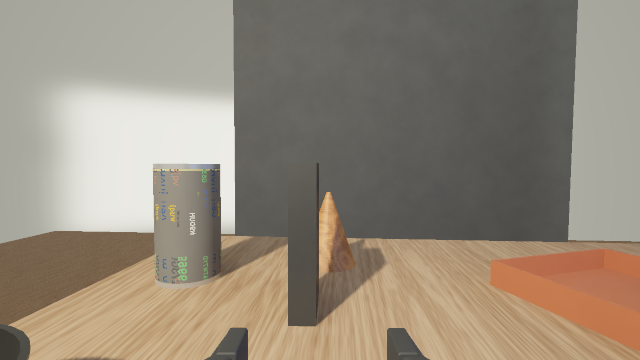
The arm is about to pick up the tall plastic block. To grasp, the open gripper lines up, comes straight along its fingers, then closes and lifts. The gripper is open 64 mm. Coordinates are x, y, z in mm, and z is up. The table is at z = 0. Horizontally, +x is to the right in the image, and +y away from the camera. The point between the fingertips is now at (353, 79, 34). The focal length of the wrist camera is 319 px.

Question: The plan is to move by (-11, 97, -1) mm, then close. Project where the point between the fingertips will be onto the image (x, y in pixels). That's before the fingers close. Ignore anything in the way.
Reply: (304, 280)

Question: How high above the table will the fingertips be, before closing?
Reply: 33 mm

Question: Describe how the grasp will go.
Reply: It's held firmly, and lifts cleanly.

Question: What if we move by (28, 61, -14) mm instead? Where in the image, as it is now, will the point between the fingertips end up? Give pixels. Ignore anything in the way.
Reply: (361, 319)

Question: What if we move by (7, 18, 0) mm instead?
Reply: (331, 334)

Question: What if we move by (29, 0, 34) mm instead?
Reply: (380, 282)
